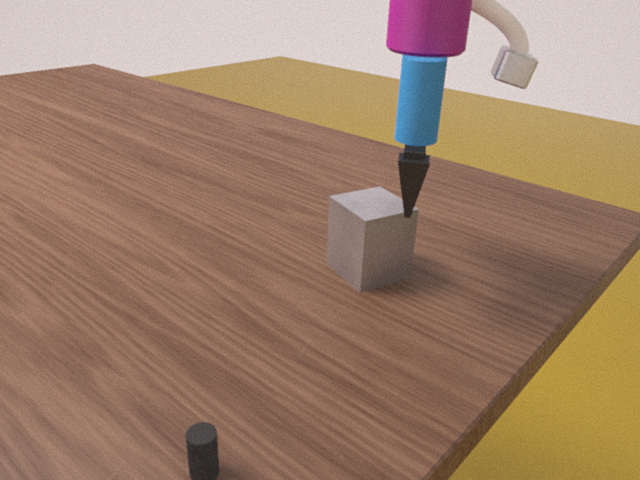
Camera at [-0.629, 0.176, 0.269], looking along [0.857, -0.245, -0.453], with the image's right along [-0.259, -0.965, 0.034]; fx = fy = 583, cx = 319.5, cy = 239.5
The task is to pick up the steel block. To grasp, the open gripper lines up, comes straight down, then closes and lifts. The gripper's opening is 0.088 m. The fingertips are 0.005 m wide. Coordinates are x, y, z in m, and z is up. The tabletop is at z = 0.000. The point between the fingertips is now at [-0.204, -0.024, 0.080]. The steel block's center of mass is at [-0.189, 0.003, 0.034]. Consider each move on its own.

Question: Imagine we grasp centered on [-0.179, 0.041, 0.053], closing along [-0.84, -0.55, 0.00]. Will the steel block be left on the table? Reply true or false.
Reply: true

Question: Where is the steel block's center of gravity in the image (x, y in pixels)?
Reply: [370, 237]

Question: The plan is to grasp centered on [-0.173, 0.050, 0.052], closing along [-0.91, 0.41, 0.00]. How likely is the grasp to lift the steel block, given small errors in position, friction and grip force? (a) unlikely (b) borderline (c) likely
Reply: a
